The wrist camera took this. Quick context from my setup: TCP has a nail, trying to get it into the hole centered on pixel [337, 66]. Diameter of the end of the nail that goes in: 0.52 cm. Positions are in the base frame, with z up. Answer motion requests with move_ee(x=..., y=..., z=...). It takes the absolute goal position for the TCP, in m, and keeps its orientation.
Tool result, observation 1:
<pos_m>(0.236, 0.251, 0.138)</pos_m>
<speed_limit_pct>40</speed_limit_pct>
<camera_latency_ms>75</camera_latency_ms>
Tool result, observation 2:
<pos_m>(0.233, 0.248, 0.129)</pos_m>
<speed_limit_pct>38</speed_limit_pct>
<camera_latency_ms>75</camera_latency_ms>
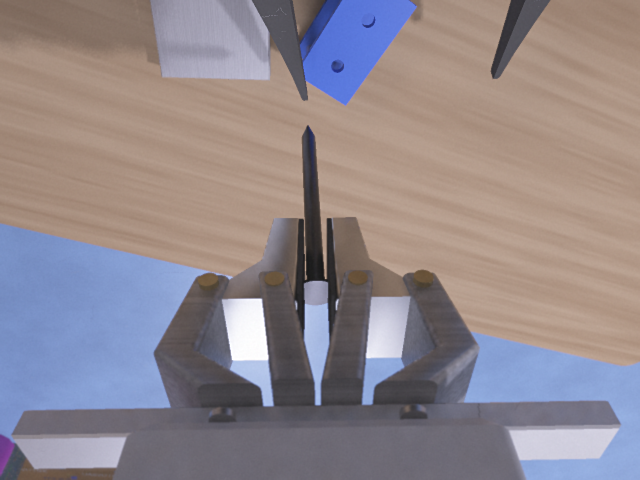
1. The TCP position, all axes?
(0.233, 0.248, 0.129)

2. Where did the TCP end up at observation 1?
(0.236, 0.251, 0.138)

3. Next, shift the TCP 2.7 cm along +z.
move_ee(x=0.233, y=0.248, z=0.156)
